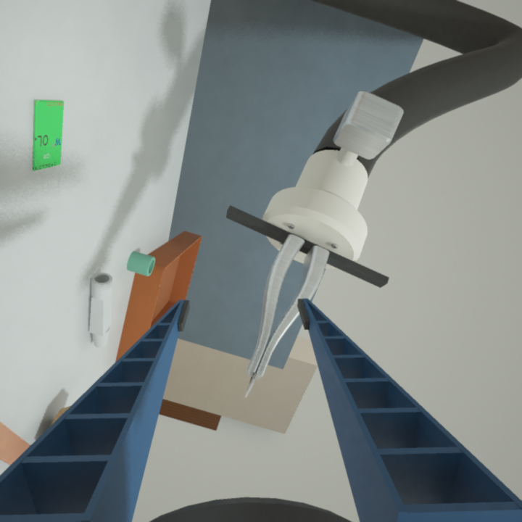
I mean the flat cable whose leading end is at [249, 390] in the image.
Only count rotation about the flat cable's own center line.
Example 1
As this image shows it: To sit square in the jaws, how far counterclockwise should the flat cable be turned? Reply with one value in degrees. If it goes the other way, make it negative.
0
